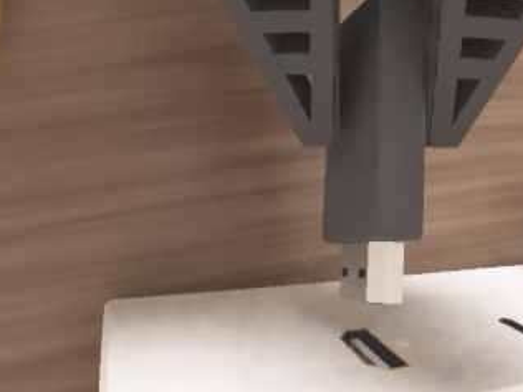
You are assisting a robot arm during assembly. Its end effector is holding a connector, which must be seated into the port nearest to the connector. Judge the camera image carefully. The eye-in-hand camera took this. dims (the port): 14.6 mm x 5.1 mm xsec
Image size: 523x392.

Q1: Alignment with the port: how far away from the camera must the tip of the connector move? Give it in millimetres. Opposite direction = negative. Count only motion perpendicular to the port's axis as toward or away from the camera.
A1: -5.9
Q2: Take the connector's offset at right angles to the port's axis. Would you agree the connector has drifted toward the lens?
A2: No
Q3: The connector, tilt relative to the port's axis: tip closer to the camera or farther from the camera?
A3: Closer
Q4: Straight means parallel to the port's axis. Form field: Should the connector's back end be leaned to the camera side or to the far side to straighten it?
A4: The back end should be leaned 15.7° to the camera side.
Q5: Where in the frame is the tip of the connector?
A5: [365, 302]
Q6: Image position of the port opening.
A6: [369, 348]
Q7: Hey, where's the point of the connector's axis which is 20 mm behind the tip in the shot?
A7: [370, 169]
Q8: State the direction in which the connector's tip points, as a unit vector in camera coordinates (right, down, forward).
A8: [-0.04, 1.00, -0.01]
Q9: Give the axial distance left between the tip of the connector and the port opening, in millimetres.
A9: 5.0
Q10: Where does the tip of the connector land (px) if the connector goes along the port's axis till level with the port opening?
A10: [364, 333]
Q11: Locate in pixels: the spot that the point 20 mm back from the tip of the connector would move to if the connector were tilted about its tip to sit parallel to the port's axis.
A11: [370, 167]
